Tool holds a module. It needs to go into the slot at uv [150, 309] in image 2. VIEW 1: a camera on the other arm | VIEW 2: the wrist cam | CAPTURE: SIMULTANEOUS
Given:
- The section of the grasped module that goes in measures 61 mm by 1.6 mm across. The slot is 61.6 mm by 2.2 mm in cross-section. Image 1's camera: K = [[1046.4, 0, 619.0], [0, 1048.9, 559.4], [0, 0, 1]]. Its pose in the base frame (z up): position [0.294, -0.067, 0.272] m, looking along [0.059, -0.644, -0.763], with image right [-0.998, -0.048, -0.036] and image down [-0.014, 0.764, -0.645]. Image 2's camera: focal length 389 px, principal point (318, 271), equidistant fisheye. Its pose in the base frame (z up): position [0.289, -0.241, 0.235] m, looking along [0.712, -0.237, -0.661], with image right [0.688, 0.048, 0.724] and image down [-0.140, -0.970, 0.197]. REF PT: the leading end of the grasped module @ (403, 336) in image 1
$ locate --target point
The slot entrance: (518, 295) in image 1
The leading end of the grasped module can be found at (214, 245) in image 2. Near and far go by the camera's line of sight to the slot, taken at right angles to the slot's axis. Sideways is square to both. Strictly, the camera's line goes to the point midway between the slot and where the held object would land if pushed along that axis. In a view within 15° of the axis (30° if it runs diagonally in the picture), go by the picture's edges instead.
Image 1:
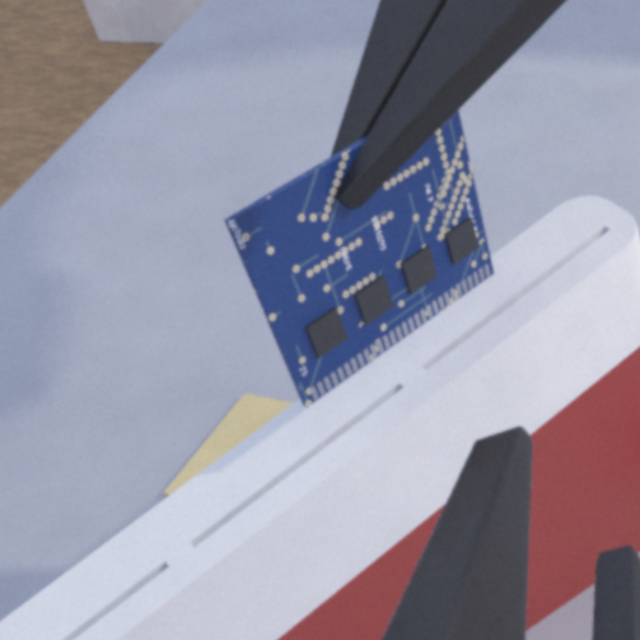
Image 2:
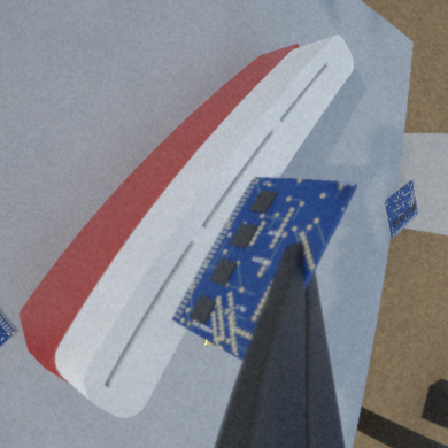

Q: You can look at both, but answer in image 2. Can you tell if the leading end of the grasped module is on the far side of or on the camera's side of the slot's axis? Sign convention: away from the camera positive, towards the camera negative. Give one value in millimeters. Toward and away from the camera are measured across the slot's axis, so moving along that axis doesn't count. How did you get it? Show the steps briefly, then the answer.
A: Image 2: leading end at (214, 245), slot at (150, 309)
Image 1: leading end at (403, 336), slot at (518, 295)
Let g be the gap along the axis, d the offset away from image 2's camera, and s the offset downward in image 2
s ≈ -24.6 mm
In image 2 it looks 16.9 mm out along the axis: 0.51 g + 0.85 d + 0.15 s = 16.9
In image 1 it looks 0.1 mm out along the axis: 0.76 g + 0.35 d + 0.55 s = 0.1
Solving: g = 9.4 mm, d = 18.6 mm
Final answer: 18.6
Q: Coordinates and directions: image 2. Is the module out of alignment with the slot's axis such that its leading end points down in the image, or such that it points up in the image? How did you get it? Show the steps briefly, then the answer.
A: Leading end at (214, 245)
30 mm back along its center line: (270, 260)
If it were straight, that would be at (275, 245)
The difference has a component of 15.8 px down in the image
At about 3.27 px/mm, that's 15.8 / 3.27 = 4.8 mm
Its tail end leans asin(4.8 / 30) = 9° that way, so its leading end points up in the image
Final answer: Up
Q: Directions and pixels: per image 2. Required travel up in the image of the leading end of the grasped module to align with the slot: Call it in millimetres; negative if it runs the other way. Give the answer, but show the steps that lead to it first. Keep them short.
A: Leading end at (214, 245), slot at (150, 309)
Gap along the axis ≈ 9.2 mm
Pushed straight in, it lands at (198, 245)
Its miss has a component of 68.5 px up in the image
Scale that way ≈ 2.79 px/mm
Offset = 68.5 / 2.79 = 24.6 mm
Final answer: -24.6
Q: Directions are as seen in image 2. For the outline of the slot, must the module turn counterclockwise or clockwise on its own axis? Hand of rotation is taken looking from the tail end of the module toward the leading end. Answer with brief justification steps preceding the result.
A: Across its leading end, its midline runs from (174, 317) to (253, 179)
Matched to the slot, that would run from (164, 311) to (259, 188)
So it's rolled about 9° counterclockwise
Final answer: Clockwise
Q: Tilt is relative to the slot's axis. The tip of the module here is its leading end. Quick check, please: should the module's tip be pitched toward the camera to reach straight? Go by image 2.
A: Yes
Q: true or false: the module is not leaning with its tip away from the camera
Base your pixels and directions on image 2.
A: false
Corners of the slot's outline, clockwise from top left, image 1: (422, 365), (603, 226), (609, 230), (427, 369)
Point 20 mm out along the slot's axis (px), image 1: (496, 233)
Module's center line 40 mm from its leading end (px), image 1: (356, 181)
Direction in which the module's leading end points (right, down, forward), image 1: [0.10, 0.65, 0.75]
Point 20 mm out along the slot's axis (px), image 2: (182, 317)
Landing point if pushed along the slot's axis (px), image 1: (417, 362)
